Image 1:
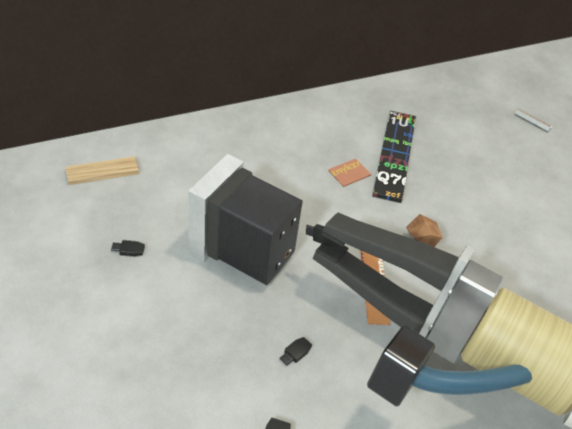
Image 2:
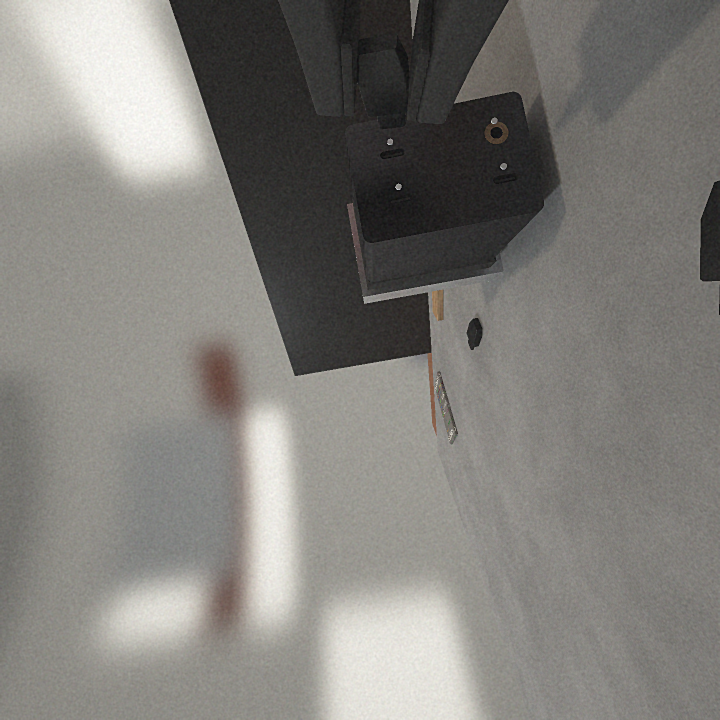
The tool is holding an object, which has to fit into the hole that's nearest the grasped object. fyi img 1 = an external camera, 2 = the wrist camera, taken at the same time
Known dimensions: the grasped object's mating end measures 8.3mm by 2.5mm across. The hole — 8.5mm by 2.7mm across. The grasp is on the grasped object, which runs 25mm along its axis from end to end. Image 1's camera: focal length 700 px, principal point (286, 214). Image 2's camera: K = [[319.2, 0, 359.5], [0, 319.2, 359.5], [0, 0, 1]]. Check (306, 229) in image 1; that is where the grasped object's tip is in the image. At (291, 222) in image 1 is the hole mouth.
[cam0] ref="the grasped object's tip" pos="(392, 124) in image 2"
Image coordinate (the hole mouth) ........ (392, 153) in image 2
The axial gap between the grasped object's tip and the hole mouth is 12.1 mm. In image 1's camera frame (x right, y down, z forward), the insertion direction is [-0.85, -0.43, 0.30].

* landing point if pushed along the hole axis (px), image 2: (390, 152)
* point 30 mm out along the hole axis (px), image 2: (398, 70)
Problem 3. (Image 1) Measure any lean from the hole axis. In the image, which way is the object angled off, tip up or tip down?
Tip down
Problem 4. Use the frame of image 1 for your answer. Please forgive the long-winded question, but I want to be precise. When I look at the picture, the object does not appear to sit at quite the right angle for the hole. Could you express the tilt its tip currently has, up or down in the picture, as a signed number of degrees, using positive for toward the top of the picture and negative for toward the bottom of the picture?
-8°
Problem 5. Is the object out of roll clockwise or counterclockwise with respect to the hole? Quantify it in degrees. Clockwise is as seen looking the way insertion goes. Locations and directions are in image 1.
14 degrees clockwise
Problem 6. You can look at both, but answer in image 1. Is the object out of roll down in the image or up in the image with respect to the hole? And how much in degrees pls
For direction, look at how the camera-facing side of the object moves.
14 degrees up
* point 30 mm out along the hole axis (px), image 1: (327, 241)
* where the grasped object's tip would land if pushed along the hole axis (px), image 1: (292, 222)
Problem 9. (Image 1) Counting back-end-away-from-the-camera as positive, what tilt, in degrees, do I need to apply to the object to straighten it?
8 degrees
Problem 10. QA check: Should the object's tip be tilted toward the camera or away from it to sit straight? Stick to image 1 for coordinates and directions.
The tip should be tilted 8° toward the camera.
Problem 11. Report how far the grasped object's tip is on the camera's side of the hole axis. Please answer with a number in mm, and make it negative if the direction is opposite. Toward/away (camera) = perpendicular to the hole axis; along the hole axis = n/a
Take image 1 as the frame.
0
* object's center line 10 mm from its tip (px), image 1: (318, 233)
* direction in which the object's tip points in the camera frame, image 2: [0.24, 0.03, 0.97]
